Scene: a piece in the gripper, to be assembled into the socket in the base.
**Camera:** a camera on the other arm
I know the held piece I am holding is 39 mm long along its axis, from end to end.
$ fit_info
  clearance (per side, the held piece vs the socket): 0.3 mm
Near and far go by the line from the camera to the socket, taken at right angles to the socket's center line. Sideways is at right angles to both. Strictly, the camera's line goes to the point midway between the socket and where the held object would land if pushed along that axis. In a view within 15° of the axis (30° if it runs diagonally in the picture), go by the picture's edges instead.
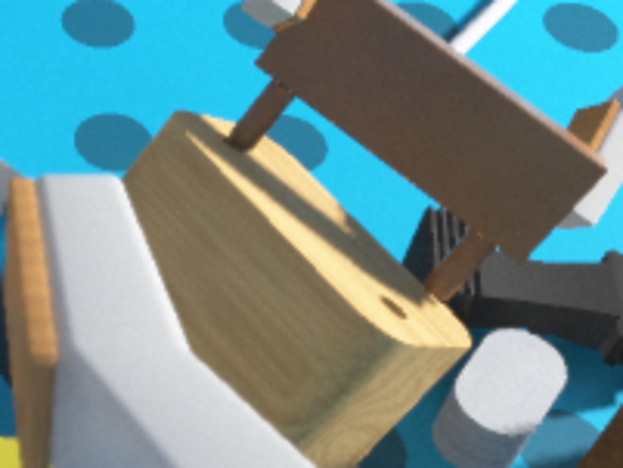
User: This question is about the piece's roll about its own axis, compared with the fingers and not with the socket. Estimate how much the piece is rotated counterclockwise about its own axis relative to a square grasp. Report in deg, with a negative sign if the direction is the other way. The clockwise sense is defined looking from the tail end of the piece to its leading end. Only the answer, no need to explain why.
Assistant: -17

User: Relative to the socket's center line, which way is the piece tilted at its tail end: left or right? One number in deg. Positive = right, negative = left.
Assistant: -1

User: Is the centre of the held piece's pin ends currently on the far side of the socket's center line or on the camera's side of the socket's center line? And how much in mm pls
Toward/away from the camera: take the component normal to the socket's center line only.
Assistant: Hard to tell from this view: probably between 9 mm to the far side and 19 mm to the far side. A closer look or another angle would help.

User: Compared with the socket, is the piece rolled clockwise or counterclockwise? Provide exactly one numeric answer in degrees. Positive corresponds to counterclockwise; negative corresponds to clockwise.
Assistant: +27

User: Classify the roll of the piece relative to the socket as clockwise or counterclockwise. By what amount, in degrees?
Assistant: 27 degrees counterclockwise
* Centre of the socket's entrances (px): [308, 220]
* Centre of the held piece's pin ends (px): [335, 217]
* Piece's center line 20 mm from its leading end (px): [401, 140]
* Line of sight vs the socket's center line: 75 degrees
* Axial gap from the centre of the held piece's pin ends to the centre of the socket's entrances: 1 mm
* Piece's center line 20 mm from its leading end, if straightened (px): [401, 140]
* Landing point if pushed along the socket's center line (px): [331, 221]
